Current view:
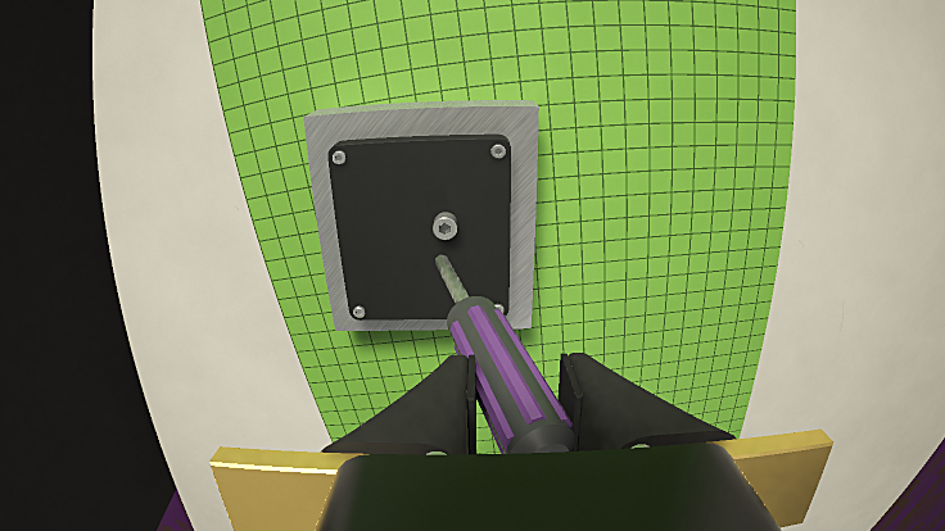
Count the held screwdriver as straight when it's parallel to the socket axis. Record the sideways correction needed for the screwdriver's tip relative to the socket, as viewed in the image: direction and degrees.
Right, 16°

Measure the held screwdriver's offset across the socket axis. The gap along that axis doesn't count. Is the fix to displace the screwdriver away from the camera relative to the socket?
No

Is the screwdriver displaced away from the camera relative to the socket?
Yes

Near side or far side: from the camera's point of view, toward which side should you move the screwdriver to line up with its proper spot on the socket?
Near side
